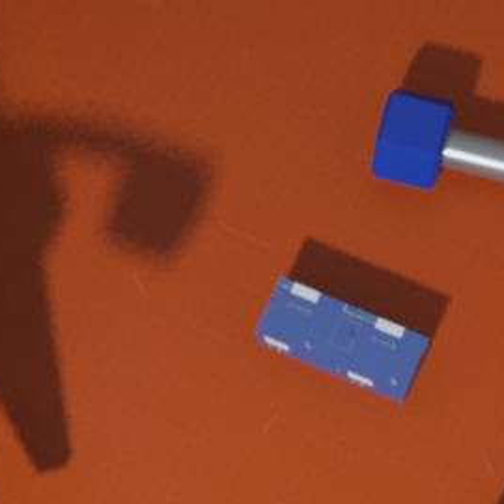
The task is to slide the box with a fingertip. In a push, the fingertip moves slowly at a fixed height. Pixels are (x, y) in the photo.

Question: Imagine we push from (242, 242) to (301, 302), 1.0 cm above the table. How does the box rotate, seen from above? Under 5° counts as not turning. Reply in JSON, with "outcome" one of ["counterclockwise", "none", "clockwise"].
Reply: {"outcome": "none"}
